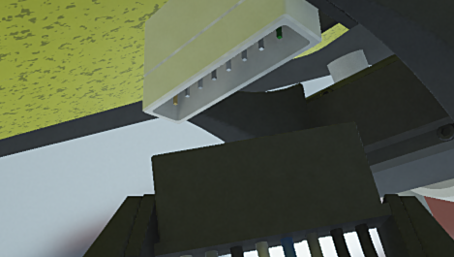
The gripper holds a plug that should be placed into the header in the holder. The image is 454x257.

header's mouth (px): [221, 81]
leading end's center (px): [253, 146]
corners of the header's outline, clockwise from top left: [150, 111], [284, 23], [312, 42], [178, 121]
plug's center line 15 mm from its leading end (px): [270, 224]
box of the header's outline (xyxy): [150, 23, 312, 121]
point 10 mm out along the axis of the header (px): [223, 128]
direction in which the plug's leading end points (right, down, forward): [-0.17, -0.90, 0.40]
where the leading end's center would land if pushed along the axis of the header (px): [249, 80]
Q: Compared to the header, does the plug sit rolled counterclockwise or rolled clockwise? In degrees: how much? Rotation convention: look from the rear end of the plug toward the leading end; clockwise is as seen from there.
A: clockwise, 44°
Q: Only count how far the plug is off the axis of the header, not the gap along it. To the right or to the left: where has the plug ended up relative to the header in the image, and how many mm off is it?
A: To the right, 5.3 mm
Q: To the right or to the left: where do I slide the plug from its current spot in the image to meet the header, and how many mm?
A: To the left, 5.3 mm
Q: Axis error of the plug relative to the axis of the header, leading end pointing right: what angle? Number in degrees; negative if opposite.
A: -7
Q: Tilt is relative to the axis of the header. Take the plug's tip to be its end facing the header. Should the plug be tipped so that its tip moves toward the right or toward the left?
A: Its tip should move toward the right.
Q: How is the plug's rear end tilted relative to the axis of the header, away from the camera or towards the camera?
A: towards
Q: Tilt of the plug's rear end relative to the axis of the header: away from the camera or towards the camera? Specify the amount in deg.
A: towards, 4°
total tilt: 8°
